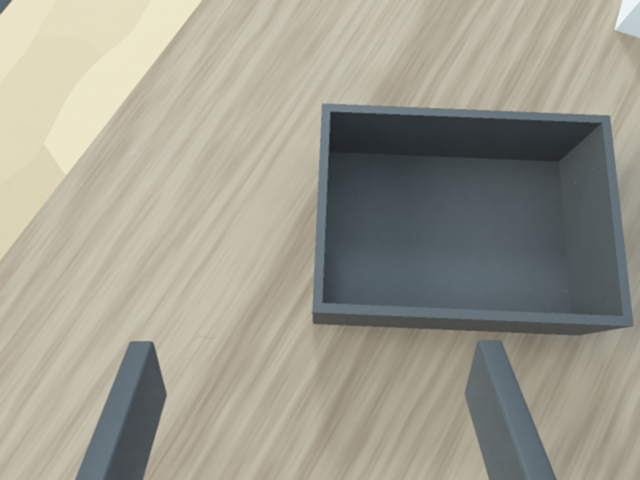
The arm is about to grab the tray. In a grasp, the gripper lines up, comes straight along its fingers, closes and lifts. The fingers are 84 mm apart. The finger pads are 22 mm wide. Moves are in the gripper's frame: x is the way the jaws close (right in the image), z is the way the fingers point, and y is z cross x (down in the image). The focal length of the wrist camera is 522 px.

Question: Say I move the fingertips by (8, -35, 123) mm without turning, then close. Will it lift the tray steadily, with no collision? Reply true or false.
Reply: false

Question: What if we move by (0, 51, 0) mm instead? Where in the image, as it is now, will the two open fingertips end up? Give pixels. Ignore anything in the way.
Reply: (188, 472) and (443, 471)

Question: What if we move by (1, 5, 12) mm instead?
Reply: (179, 349) and (462, 348)

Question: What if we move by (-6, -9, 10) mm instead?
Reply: (145, 318) and (445, 317)

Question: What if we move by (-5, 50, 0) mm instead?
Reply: (173, 471) and (429, 470)
